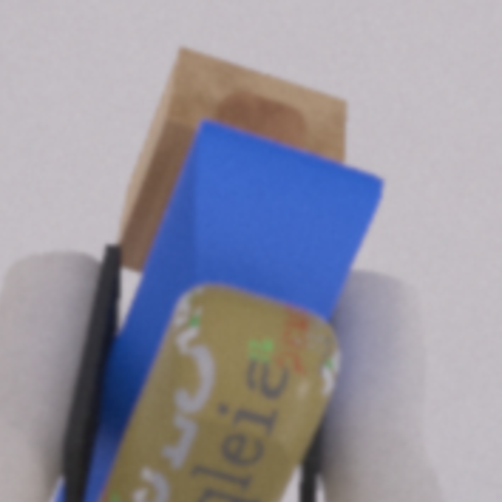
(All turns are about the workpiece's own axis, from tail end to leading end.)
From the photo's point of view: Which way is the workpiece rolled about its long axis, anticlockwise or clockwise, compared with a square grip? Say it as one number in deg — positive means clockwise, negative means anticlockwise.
+16.4

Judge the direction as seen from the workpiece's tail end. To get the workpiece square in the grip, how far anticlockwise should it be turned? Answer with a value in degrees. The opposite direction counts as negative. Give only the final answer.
+16.4

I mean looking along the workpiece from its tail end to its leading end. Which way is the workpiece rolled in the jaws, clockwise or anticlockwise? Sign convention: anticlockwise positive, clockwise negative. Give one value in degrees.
-16.4

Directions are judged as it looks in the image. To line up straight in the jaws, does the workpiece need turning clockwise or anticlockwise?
Anticlockwise
